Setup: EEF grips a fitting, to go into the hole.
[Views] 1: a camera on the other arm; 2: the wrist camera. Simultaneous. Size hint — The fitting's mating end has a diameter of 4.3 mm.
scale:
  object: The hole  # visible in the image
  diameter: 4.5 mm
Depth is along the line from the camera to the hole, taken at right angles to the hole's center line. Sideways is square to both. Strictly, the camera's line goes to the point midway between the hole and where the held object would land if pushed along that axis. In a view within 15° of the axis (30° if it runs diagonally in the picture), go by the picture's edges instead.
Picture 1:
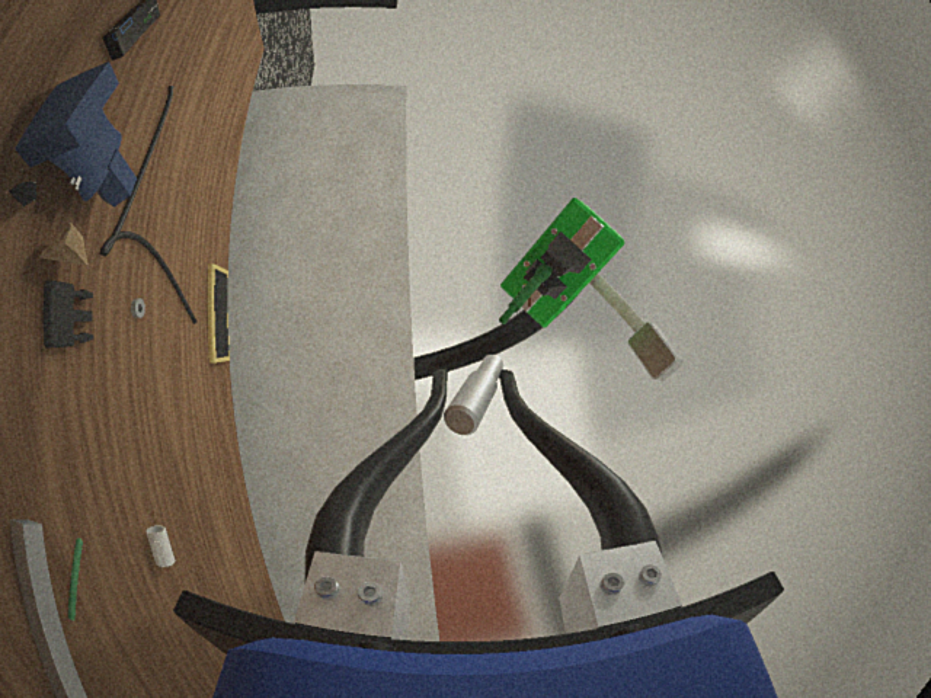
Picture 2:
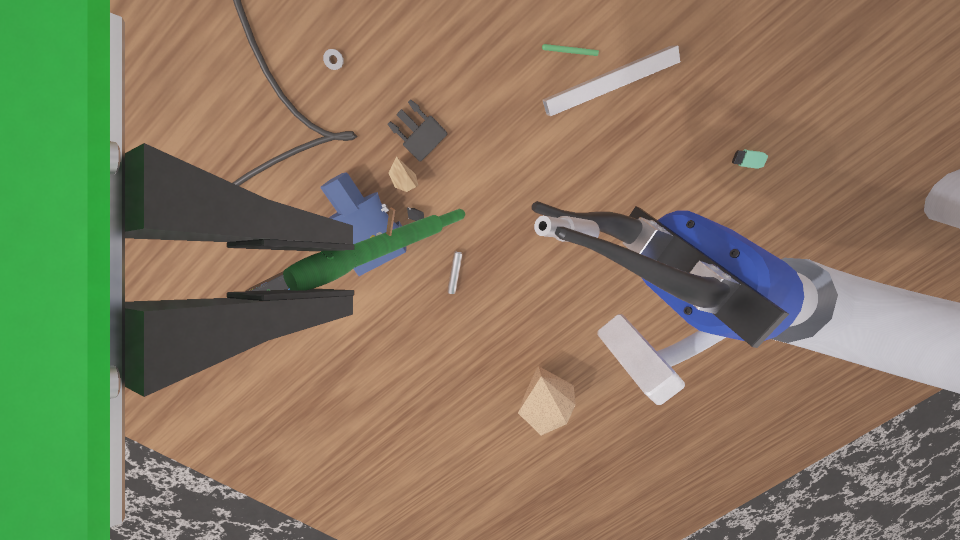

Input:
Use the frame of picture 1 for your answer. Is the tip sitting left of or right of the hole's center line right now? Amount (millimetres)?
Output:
7.1 mm left
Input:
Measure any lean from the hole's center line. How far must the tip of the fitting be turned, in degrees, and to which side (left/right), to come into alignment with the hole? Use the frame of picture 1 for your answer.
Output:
5.7 degrees, right
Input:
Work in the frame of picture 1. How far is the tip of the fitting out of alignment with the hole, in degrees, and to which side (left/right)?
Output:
5.7 degrees, left
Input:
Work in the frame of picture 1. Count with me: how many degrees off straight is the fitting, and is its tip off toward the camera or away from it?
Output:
19.8 degrees, away from the camera.
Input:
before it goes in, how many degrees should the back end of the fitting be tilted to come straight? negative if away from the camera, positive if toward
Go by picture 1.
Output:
-19.8°
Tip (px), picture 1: (501, 321)
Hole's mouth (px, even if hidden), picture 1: (493, 364)
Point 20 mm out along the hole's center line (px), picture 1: (504, 345)
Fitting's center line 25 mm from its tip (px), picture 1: (521, 298)
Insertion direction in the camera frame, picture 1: [-0.34, 0.39, -0.86]
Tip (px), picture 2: (462, 213)
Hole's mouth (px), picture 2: (542, 225)
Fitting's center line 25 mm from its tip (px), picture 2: (414, 232)
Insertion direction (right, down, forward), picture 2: [0.69, 0.00, 0.72]
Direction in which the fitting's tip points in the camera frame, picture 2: [0.62, -0.35, 0.71]
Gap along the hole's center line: 42.9 mm
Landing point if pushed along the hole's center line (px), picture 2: (530, 222)
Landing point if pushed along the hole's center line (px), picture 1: (477, 356)
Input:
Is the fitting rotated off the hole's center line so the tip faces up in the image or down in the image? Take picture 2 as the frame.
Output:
Up
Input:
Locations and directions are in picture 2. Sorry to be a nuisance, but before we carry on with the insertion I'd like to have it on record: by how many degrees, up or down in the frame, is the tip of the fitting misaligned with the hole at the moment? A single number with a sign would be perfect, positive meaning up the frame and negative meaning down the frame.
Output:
+19.7°
